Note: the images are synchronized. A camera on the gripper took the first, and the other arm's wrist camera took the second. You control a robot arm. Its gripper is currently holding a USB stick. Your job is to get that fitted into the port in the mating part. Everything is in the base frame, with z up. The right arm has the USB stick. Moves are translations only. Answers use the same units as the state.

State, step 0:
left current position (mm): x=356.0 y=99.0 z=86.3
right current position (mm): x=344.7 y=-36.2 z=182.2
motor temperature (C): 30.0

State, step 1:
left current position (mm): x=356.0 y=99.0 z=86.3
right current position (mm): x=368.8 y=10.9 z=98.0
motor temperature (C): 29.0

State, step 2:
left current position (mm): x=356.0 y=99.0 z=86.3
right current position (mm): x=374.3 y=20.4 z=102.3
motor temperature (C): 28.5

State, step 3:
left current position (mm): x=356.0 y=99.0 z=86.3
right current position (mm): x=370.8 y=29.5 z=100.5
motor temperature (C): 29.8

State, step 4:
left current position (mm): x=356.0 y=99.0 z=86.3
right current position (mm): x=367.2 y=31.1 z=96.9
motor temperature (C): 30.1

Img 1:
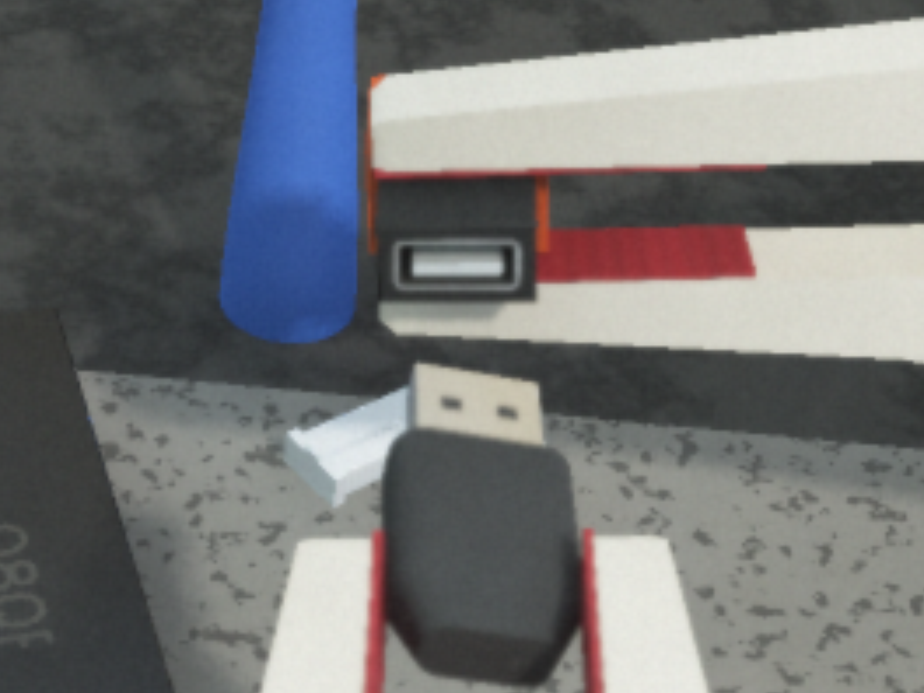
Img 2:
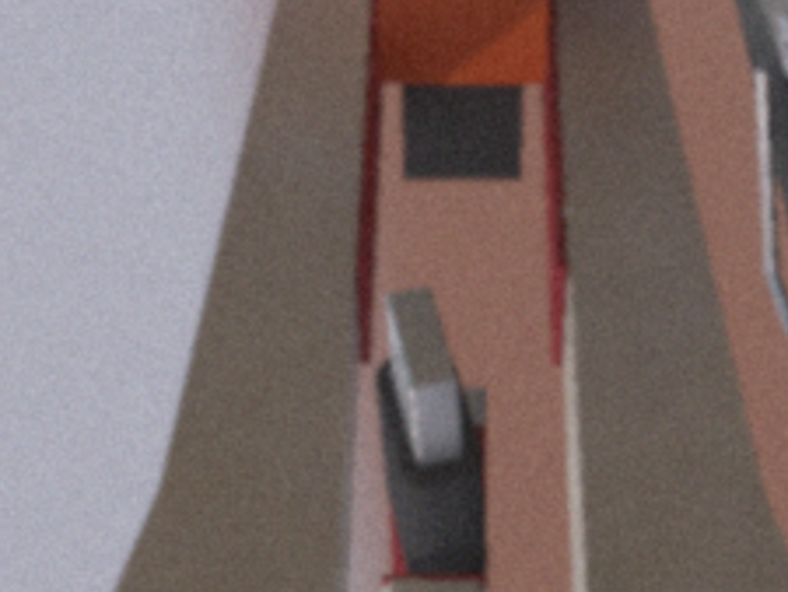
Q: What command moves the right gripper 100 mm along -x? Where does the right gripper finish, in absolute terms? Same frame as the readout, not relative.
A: x=267.2 y=31.1 z=96.9
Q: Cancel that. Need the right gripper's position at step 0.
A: x=344.7 y=-36.2 z=182.2
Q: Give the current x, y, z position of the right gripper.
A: x=367.2 y=31.1 z=96.9
